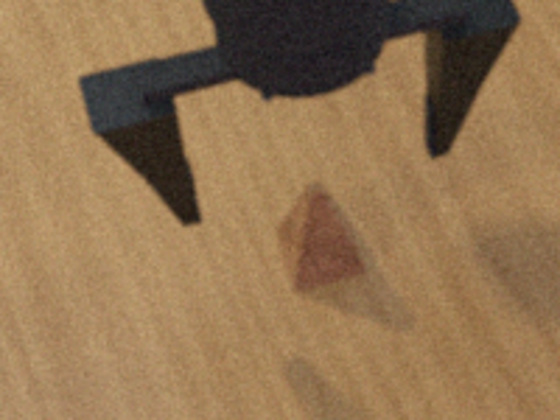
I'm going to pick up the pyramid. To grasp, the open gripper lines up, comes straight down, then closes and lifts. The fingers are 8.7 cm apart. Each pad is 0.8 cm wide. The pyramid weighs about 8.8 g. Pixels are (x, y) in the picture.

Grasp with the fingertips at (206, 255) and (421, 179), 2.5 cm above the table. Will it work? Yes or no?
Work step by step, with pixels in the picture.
Way in: clear.
The fingers overlap it by 1.9 cm from their tips.
Width at the pads: 1.5 cm
Once gripped, the pads press on it about 15° from head-on.
Weight: about 8.8 g
Center of mass: (319, 234), 0.0 cm horizontally from the middle of where it's gripped
The pads can hold that.
Answer: Yes
